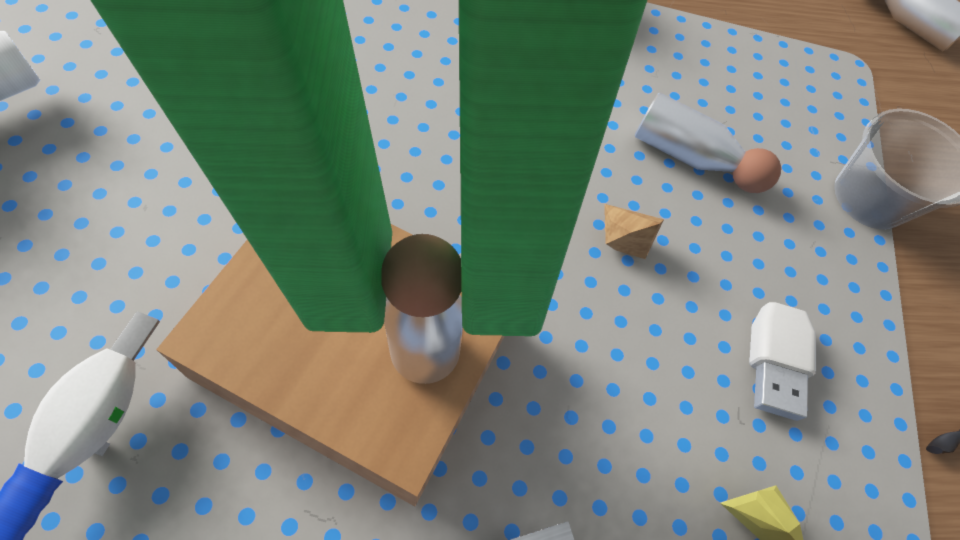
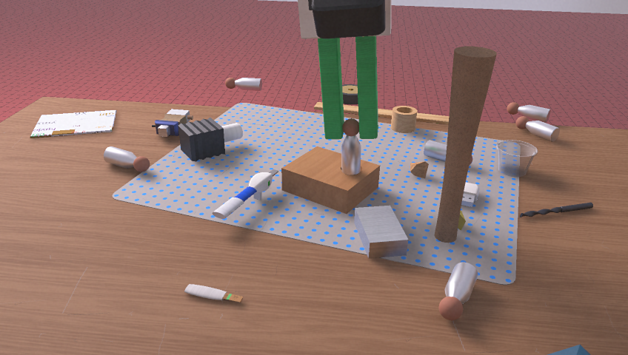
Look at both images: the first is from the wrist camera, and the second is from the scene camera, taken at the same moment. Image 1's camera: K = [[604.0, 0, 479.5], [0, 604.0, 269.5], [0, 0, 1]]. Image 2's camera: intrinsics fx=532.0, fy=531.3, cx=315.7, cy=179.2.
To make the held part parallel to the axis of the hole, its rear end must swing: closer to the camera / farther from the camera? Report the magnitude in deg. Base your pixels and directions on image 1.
0.5° farther
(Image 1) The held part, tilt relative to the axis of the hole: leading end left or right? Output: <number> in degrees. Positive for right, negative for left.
2.5
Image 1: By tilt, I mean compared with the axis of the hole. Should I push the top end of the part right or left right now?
Right
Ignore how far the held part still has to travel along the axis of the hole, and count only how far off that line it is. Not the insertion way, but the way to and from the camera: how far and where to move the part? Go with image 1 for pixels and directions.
6.7 mm farther from the camera
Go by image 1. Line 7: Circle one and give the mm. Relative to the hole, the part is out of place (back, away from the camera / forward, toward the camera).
Forward, toward the camera, 6.7 mm
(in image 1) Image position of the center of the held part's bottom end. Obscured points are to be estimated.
x=425, y=350
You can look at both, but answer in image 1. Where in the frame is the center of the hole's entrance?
x=426, y=324
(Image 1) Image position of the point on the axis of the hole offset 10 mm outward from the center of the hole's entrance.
x=428, y=307
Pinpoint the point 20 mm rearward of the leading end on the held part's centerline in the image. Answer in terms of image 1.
x=424, y=317
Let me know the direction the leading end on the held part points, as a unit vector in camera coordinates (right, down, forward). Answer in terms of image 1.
[-0.07, 0.44, 0.89]
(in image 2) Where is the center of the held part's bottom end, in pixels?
x=351, y=170
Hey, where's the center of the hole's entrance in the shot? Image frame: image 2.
x=351, y=168
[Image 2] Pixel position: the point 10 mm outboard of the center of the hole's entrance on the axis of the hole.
x=352, y=157
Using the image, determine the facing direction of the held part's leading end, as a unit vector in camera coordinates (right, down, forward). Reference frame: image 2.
[0.03, 0.88, 0.48]
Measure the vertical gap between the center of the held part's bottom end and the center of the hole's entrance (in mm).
1.2
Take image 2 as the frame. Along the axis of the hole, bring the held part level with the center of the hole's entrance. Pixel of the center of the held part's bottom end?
x=351, y=172
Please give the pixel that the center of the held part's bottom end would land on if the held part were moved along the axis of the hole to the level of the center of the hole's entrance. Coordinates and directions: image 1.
x=425, y=352
